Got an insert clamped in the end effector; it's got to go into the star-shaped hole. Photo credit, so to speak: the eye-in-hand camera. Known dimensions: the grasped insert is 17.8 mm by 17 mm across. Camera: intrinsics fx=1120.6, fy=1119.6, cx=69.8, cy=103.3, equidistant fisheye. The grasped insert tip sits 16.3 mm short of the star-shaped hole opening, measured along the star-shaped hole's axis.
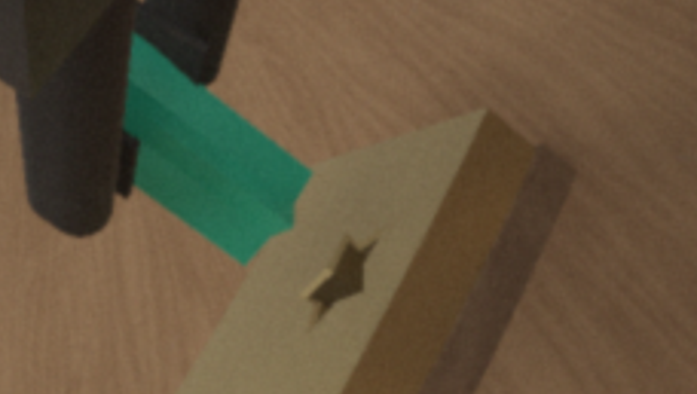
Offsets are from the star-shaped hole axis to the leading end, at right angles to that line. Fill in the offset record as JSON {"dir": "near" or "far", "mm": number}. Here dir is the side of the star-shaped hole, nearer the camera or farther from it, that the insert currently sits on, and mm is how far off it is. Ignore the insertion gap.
{"dir": "near", "mm": 3.4}
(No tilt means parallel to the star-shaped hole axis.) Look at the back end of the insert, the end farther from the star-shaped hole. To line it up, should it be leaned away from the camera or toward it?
Away
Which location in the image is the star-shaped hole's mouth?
(339, 276)
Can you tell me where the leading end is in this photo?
(273, 216)
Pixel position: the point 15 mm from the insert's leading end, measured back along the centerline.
(199, 160)
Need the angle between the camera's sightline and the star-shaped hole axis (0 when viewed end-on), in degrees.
68
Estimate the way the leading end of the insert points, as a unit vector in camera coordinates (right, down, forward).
[0.79, 0.59, 0.17]
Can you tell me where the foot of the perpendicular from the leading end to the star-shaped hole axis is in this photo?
(263, 219)
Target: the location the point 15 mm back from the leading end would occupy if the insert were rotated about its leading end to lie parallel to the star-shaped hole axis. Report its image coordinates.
(198, 159)
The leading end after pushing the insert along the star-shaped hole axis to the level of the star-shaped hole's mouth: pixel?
(351, 274)
